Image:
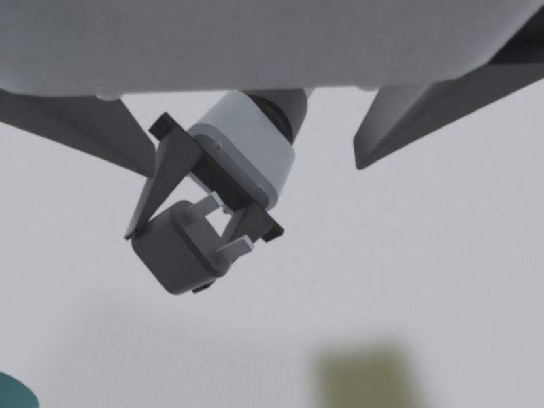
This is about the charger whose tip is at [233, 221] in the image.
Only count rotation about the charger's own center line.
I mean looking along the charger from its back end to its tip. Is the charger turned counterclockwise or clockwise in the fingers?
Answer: counterclockwise
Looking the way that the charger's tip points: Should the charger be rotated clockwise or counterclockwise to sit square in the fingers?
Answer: clockwise
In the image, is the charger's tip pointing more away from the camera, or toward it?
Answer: toward
